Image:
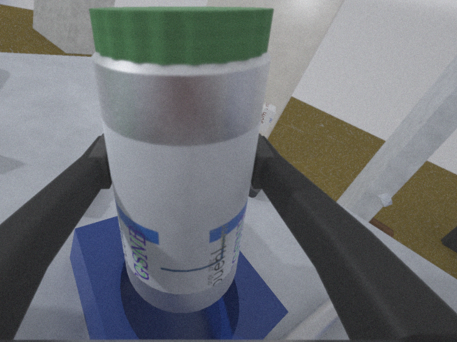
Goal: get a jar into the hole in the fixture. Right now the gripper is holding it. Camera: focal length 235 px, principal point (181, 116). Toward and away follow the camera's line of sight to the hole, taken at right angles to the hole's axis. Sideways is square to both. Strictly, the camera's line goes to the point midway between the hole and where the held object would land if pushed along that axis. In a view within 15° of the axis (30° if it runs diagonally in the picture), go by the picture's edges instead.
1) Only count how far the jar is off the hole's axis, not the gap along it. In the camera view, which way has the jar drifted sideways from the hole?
To the left
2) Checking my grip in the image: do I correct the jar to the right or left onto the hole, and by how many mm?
Right, 7.5 mm
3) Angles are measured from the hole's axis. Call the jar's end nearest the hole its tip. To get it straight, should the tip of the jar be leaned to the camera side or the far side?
Lean it 8° to the camera side.
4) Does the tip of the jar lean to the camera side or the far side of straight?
It leans to the far side, by 8°.
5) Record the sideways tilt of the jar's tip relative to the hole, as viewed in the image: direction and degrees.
Right, 16°
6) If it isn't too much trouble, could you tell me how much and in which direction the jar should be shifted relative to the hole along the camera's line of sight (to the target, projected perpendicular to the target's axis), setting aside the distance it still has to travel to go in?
1.7 mm toward the camera
